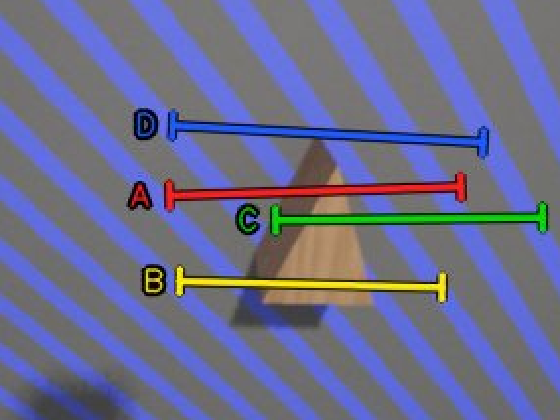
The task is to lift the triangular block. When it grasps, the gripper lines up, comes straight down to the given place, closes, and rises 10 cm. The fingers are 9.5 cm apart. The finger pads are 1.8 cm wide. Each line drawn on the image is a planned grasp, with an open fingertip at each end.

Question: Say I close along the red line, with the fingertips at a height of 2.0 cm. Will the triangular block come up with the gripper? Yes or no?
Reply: Yes
